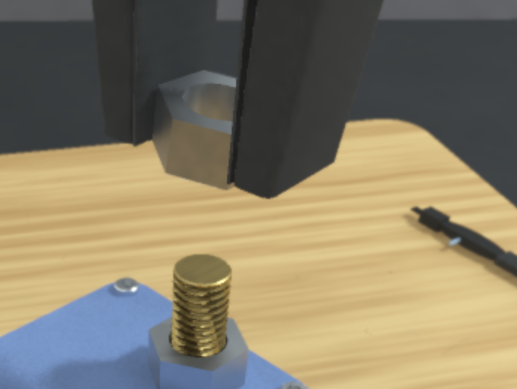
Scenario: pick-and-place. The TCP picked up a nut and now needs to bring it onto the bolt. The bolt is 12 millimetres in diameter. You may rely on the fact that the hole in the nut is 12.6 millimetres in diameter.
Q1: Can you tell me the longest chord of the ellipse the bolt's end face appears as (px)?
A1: 58 px
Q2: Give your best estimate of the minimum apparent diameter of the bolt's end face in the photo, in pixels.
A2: 31 px
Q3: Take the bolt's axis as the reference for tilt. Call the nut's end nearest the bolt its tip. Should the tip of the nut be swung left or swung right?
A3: It should be swung right.
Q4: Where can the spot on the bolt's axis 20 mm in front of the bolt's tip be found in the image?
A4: (209, 173)
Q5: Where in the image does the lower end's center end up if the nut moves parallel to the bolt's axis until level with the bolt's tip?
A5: (202, 268)
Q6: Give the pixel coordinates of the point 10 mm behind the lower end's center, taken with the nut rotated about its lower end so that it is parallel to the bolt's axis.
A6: (213, 99)
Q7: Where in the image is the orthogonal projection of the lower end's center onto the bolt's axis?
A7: (210, 156)
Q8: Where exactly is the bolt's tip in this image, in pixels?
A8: (202, 268)
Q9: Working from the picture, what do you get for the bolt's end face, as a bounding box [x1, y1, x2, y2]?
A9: [174, 253, 231, 284]
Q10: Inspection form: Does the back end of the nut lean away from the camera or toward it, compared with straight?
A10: The back end leans 5° toward the camera.
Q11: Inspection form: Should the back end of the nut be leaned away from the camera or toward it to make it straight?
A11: The back end should be leaned 5° away from the camera.
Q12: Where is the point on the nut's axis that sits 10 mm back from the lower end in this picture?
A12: (219, 102)
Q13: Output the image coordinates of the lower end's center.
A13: (209, 156)
